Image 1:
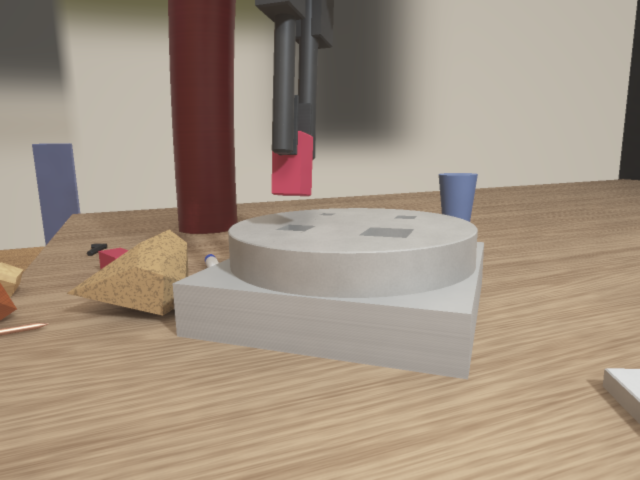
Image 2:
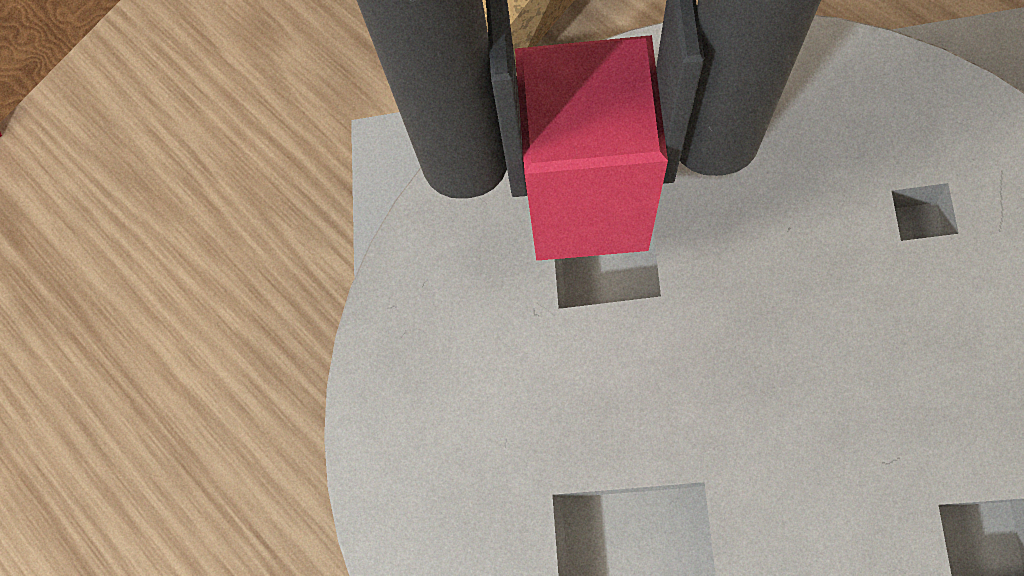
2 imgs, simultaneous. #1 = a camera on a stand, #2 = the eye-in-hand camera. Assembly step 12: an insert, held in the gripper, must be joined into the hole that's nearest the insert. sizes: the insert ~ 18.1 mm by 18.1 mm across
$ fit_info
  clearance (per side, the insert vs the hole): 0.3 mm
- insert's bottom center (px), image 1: [291, 195]
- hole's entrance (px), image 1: [296, 227]
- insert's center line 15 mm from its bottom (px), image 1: [292, 170]
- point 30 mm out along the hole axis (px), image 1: [294, 177]
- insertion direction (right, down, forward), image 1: [0.02, 0.98, 0.20]
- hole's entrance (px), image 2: [604, 253]
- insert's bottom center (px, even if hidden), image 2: [587, 206]
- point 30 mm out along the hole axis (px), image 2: [579, 194]
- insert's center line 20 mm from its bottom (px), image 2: [588, 154]
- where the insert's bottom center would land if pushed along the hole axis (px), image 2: [602, 242]
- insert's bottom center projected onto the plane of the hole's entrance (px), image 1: [292, 227]
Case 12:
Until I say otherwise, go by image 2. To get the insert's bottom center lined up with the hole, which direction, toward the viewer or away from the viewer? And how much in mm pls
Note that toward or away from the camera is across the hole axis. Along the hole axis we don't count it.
toward, 2.2 mm
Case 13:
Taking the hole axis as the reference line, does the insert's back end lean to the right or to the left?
right
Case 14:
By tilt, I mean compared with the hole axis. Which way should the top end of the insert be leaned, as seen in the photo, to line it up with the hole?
Left
